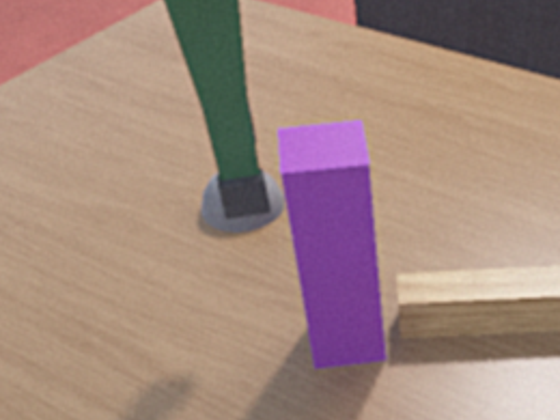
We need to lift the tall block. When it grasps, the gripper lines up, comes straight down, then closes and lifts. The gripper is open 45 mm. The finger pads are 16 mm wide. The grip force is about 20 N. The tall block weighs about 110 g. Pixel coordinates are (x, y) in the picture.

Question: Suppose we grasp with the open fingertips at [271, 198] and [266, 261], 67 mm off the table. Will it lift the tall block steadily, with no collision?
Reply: No.
